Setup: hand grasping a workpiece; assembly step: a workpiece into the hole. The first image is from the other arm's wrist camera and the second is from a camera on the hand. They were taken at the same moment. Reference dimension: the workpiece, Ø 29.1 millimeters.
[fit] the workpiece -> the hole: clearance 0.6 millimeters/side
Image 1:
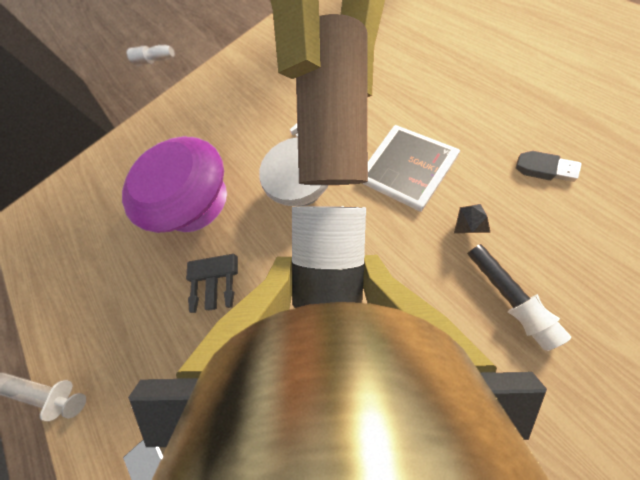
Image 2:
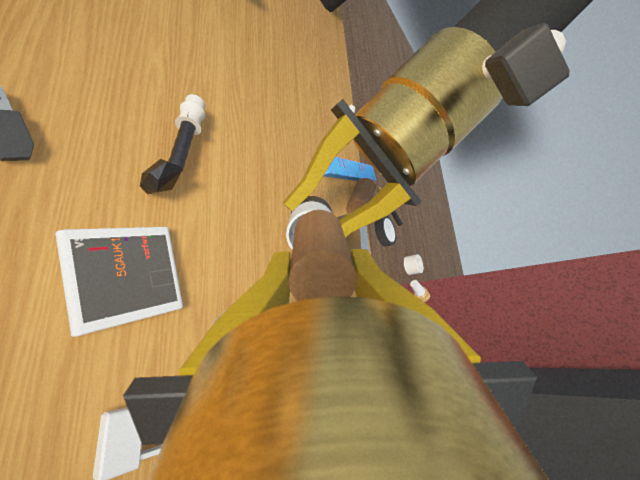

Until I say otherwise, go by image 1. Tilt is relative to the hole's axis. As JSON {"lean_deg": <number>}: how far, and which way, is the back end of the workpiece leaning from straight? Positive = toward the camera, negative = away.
{"lean_deg": -2}
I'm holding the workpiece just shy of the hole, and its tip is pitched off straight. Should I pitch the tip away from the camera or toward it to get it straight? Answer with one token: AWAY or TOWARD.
AWAY
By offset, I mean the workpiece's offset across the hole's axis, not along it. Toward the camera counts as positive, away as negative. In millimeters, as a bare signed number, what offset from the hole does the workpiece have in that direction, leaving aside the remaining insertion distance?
6.3
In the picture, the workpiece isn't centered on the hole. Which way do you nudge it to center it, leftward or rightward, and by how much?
Leftward, 1.6 mm
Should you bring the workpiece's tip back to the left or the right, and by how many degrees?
The left, 2°
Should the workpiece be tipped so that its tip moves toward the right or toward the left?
Its tip should move toward the left.
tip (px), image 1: (333, 182)
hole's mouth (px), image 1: (328, 207)
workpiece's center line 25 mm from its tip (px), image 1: (332, 121)
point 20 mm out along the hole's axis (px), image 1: (329, 161)
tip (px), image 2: (318, 232)
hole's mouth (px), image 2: (312, 235)
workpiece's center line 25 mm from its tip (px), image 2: (320, 249)
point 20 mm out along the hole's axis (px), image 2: (312, 246)
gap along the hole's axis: 10.4 mm
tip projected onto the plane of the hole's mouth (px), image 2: (318, 227)
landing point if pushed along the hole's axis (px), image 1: (332, 207)
